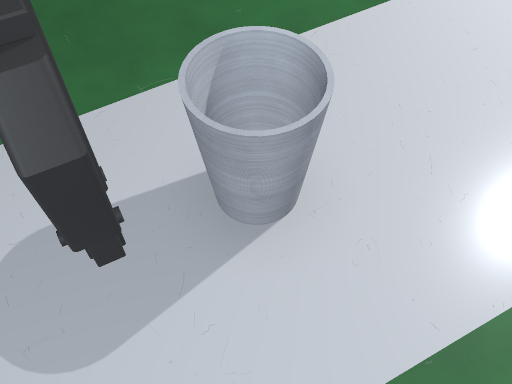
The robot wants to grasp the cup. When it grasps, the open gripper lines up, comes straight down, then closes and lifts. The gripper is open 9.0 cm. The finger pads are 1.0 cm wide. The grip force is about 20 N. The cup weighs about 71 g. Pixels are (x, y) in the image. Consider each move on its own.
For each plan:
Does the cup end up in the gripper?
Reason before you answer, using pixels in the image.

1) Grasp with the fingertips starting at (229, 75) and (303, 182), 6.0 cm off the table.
Way in: clear.
The fingers overlap it by 3.9 cm from their tips.
Width at the pads: 7.5 cm
Once gripped, the pads press on it head-on.
Weight: about 71 g
Center of mass: (256, 142), 0.5 cm horizontally from the middle of where it's gripped
The pads can hold that.
Answer: Yes.

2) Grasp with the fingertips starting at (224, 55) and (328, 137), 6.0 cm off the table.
Way in: a finger hits the cup at (329, 92).
Answer: No.

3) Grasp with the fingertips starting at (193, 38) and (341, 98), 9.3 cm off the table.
Way in: clear.
The fingers overlap it by 0.6 cm from their tips.
Width at the pads: 7.5 cm
Once gripped, the pads press on it about 5° from head-on.
Weight: about 71 g
Center of mass: (256, 142), 1.3 cm horizontally from the middle of where it's gripped
The pads can hold that.
Answer: Yes.

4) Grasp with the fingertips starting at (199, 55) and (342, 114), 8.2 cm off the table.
Way in: clear.
The fingers overlap it by 1.8 cm from their tips.
Width at the pads: 7.4 cm
Once gripped, the pads press on it about 10° from head-on.
Weight: about 71 g
Center of mass: (256, 142), 1.5 cm horizontally from the middle of where it's gripped
The pads can hold that.
Answer: Yes.

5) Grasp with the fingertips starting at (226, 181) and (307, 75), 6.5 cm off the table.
Way in: clear.
The fingers overlap it by 3.5 cm from their tips.
Width at the pads: 7.4 cm
Once gripped, the pads press on it head-on.
Weight: about 71 g
Center of mass: (256, 142), 0.7 cm horizontally from the middle of where it's gripped
The pads can hold that.
Answer: Yes.
